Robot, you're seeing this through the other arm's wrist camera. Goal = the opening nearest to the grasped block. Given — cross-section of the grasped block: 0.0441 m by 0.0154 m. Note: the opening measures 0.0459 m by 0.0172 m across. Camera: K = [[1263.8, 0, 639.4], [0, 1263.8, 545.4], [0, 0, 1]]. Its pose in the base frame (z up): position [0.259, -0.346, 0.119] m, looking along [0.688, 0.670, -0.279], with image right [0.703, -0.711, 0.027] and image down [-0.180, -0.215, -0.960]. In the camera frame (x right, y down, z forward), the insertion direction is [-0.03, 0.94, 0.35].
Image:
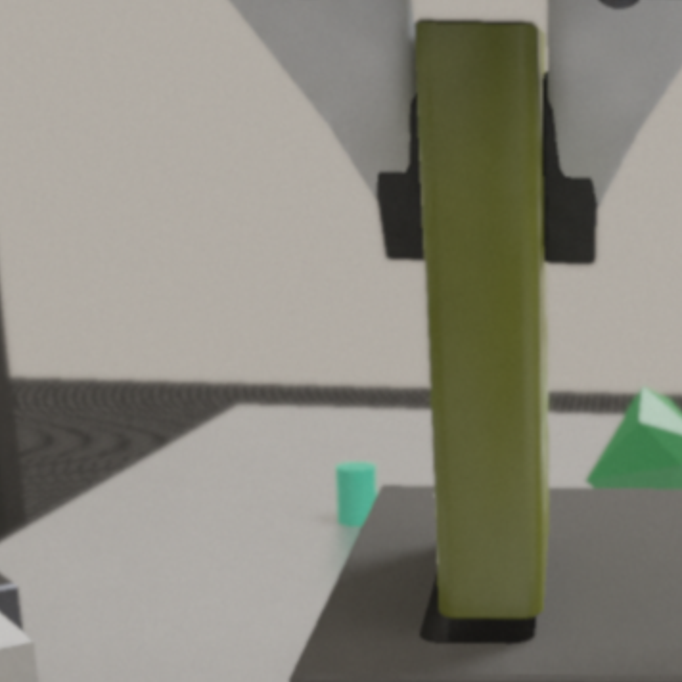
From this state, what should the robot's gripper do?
Move the grasped block 2 mm left. Then slide it straight in.
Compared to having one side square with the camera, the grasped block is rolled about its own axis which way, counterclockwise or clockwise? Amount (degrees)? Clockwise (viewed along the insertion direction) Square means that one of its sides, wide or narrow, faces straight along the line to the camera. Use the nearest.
clockwise, 4 degrees
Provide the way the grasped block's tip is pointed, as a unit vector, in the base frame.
[0.06, 0.05, -1.00]
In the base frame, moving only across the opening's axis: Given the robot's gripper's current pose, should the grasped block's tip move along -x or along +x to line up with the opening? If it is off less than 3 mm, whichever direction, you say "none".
none
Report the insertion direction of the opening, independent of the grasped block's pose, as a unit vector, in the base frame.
[0.05, 0.05, -1.00]
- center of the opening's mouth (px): (486, 584)
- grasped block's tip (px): (499, 564)
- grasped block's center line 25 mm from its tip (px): (495, 415)
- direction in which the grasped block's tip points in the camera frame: [-0.02, 0.93, 0.35]
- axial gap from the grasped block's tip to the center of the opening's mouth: 4 mm
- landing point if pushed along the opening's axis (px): (499, 585)
